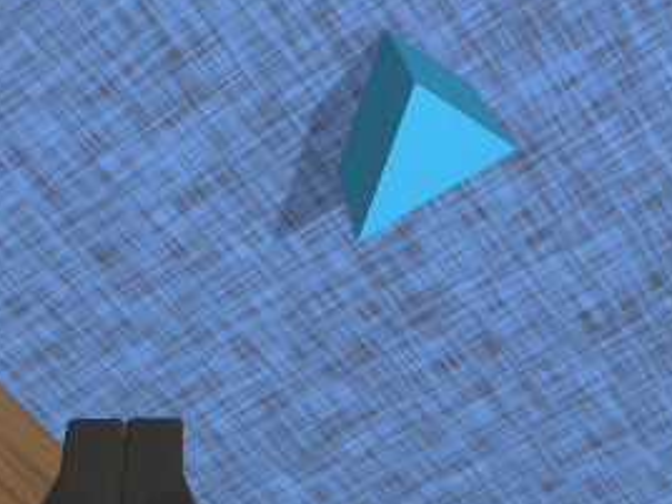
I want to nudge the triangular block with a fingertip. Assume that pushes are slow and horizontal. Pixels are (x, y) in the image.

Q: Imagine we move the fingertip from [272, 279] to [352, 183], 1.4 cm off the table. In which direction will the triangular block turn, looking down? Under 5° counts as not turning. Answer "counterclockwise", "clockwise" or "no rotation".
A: no rotation
